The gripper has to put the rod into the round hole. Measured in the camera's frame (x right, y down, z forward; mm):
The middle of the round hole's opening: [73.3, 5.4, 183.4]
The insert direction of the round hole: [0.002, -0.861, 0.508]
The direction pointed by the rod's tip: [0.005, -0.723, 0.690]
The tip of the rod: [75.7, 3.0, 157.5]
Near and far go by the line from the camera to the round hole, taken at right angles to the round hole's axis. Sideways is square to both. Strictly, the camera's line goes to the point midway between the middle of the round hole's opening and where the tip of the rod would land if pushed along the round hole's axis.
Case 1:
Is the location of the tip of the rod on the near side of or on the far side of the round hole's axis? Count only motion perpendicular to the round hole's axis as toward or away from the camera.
near side
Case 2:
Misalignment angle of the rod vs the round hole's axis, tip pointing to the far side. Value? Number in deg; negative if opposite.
12
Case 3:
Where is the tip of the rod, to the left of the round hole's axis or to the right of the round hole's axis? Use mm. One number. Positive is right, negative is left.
12.7
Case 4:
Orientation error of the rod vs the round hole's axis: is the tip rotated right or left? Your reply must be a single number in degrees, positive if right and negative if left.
-6
